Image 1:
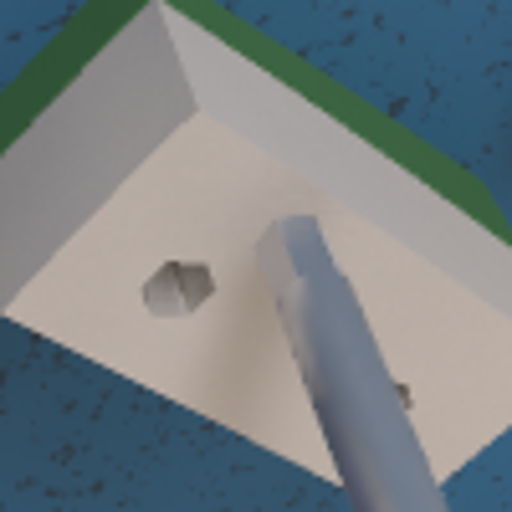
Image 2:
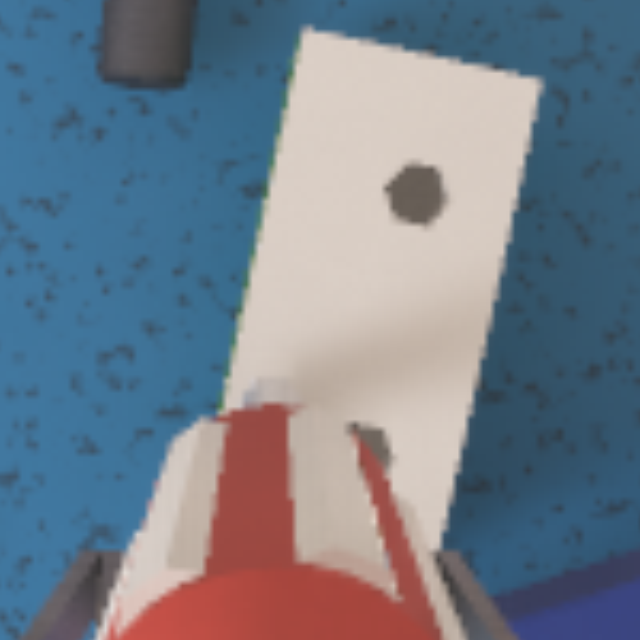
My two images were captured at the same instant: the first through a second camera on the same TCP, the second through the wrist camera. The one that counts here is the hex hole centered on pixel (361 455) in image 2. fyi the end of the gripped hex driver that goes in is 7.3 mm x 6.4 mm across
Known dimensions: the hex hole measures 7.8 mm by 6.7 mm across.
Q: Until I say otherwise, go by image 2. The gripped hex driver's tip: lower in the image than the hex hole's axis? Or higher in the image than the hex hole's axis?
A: higher
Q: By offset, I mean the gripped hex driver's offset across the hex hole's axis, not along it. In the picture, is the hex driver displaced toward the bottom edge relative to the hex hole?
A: No
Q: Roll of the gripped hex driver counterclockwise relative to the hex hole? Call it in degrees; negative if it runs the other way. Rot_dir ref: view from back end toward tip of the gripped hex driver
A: +12
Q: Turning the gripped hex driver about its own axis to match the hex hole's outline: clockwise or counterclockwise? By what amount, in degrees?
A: clockwise, 12°
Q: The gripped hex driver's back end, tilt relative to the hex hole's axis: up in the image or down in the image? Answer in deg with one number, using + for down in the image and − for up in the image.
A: +1
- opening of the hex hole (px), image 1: (178, 289)
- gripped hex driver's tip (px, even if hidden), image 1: (290, 239)
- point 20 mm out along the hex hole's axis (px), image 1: (223, 422)
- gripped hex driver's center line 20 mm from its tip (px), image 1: (342, 369)
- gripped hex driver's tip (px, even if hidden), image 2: (272, 404)
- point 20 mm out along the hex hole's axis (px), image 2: (369, 478)
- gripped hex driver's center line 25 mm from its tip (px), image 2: (272, 431)
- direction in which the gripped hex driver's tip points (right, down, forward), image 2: [0.00, -0.06, 1.00]
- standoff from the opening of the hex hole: 1.8 mm
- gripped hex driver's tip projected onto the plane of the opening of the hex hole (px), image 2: (272, 402)
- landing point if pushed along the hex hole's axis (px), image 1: (285, 228)
